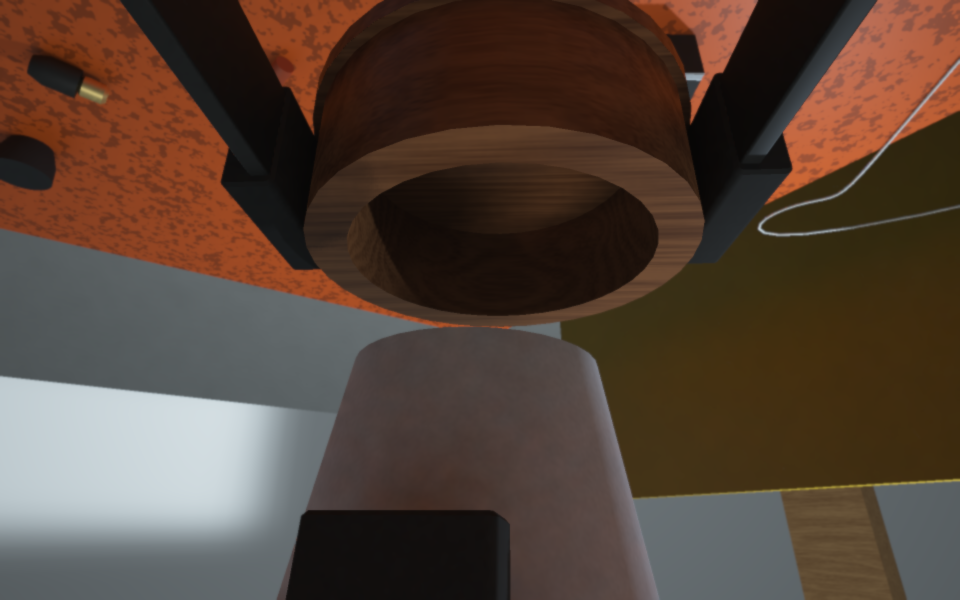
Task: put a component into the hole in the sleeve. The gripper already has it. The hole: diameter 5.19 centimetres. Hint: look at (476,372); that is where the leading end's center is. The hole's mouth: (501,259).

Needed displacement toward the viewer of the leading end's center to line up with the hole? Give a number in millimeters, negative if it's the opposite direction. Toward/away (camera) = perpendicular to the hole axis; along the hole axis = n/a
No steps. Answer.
7

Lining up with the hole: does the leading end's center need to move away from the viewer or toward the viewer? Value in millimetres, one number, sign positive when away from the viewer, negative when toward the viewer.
-7

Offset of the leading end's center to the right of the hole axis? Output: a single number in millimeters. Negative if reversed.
-4

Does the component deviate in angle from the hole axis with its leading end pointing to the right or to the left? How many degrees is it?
1° right

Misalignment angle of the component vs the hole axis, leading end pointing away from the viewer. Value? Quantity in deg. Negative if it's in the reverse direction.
2
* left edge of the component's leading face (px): (358,370)
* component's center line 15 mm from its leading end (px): (473,463)
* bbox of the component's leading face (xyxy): [356, 327, 597, 402]
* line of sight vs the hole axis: 62°
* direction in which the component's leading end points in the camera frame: [0.02, -0.90, 0.43]
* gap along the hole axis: 18 mm
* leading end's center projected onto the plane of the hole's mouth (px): (476,277)
